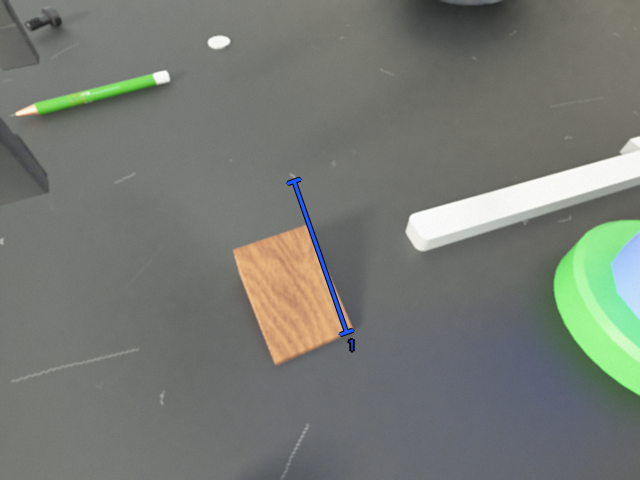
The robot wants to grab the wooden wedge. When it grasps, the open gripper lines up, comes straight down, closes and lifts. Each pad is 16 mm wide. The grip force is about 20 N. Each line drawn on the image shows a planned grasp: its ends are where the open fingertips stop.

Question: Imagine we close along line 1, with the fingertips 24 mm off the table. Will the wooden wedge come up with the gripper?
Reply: No.
